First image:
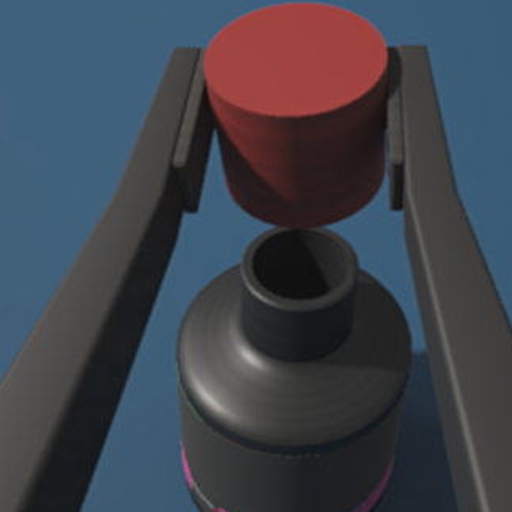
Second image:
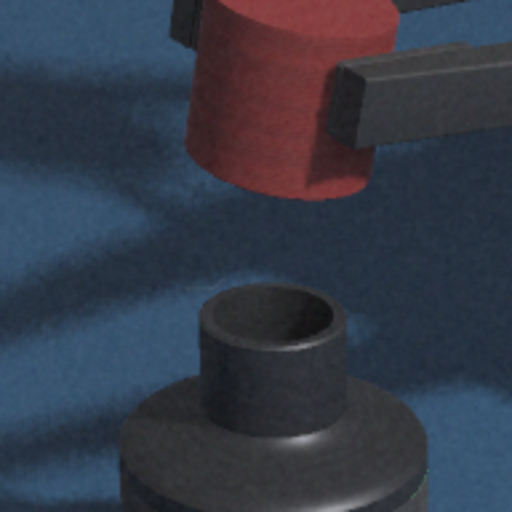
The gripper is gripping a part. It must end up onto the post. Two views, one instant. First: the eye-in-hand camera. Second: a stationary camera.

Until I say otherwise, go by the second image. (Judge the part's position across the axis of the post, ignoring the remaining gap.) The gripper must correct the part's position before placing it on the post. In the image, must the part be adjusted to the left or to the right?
To the left
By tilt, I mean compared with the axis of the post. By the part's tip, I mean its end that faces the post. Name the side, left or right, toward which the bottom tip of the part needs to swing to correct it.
right
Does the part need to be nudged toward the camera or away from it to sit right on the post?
Toward it
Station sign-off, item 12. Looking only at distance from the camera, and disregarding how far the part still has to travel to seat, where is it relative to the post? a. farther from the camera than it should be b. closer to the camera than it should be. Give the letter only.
a
